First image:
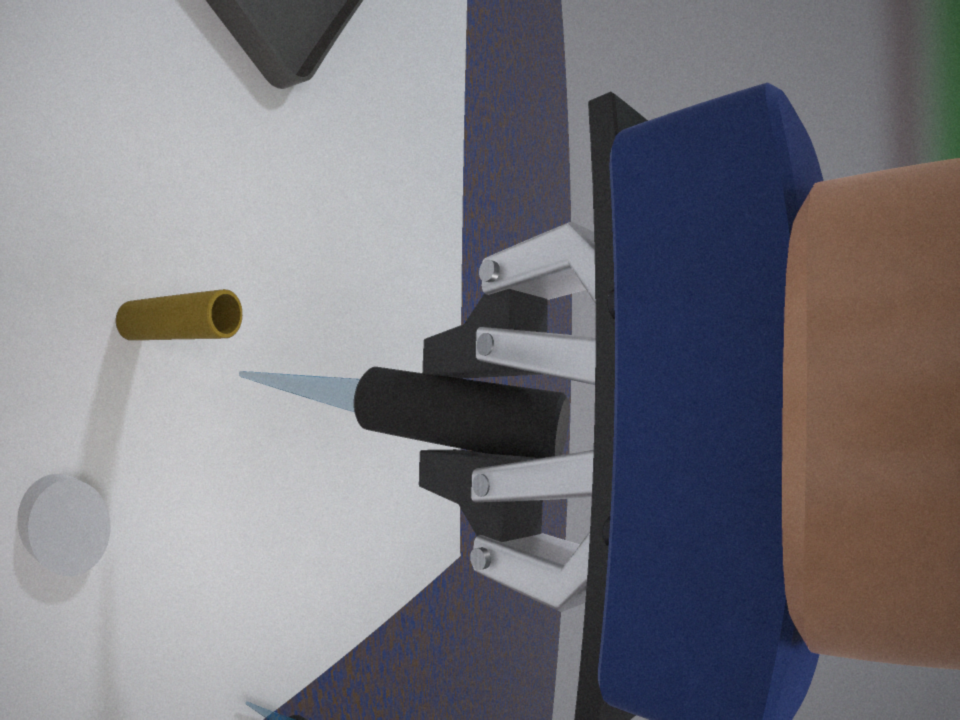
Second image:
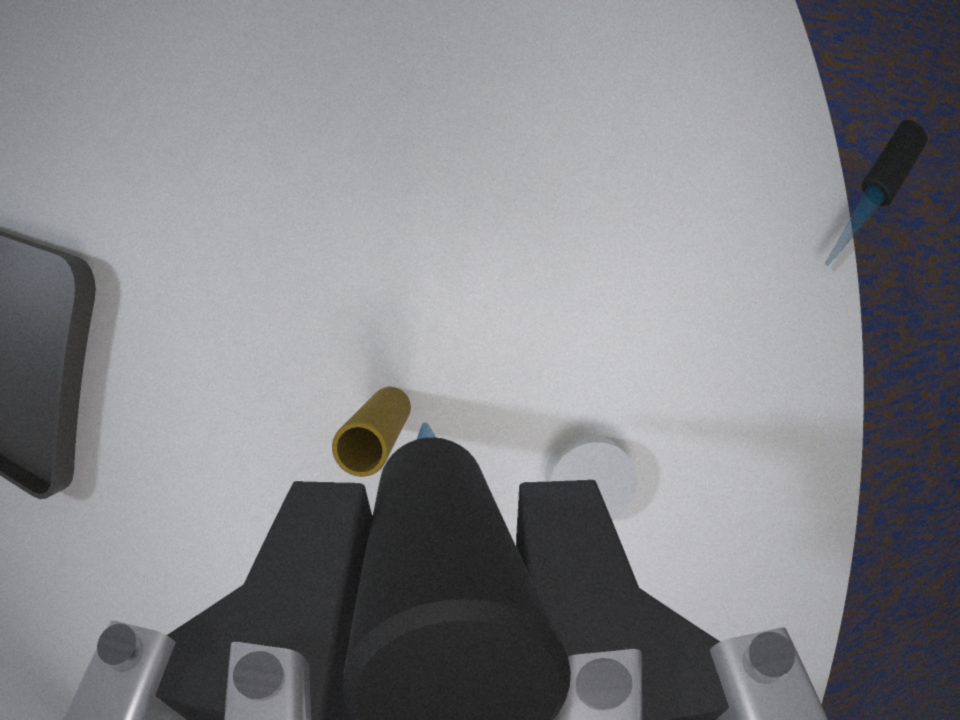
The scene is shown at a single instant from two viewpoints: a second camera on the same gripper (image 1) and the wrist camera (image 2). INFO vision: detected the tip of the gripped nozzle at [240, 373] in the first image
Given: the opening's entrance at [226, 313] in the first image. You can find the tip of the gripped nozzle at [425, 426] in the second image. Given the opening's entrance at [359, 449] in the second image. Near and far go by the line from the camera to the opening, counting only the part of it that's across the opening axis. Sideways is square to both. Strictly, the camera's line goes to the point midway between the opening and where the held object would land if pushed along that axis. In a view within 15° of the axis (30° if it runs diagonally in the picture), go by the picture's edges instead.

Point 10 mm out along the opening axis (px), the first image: [248, 312]
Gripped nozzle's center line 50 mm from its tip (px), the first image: [379, 399]
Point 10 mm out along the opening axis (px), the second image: [351, 461]
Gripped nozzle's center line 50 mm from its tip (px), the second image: [432, 492]
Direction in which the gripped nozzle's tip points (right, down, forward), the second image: [-0.13, -0.08, 0.99]
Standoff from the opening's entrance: 2.2 mm
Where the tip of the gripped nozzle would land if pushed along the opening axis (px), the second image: [425, 424]
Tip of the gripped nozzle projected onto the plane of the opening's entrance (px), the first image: [236, 373]

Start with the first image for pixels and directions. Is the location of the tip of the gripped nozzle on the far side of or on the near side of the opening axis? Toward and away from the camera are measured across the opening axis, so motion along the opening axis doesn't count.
Far side

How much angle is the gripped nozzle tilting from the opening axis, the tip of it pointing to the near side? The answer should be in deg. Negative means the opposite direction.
+0.8

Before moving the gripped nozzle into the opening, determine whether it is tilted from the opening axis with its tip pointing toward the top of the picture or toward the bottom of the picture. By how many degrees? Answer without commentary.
Up, 5.8°
